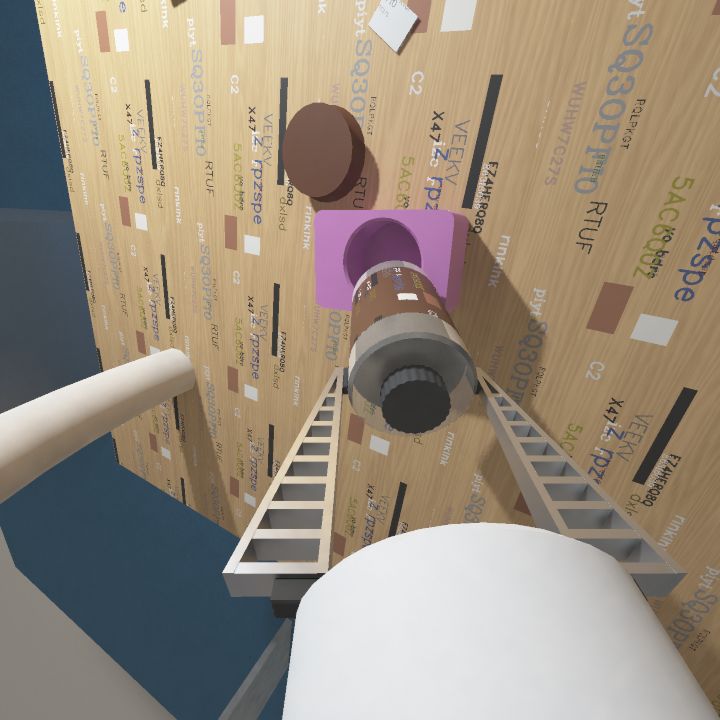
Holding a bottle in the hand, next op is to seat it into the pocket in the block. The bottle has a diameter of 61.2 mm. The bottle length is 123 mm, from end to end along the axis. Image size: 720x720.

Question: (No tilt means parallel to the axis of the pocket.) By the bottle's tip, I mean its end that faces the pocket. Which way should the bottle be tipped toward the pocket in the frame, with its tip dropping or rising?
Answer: dropping

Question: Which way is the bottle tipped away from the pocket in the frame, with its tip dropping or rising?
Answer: rising

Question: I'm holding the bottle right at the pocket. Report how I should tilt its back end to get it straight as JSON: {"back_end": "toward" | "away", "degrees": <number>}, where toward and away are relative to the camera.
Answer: {"back_end": "away", "degrees": 22}

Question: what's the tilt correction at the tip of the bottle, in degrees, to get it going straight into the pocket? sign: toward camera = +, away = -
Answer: +22°

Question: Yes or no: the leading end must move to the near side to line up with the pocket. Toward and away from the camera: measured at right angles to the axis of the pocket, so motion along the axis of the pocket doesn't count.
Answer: no

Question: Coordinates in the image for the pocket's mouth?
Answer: (381, 264)

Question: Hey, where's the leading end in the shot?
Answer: (393, 301)

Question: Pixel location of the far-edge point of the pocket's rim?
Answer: (347, 275)

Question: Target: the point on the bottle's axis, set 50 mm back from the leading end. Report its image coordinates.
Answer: (400, 332)

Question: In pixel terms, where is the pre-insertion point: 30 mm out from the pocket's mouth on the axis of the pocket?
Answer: (364, 267)

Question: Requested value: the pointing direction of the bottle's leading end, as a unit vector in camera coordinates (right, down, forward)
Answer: [0.00, -0.52, 0.85]

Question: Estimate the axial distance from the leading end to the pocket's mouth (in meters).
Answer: 0.0139 m

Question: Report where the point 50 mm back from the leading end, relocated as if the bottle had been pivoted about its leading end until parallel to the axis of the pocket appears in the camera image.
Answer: (363, 313)

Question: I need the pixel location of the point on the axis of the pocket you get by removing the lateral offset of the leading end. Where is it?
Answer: (373, 265)

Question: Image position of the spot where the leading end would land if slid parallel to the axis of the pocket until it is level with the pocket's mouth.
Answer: (400, 298)

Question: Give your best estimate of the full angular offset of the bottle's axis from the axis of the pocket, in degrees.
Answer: 29 degrees
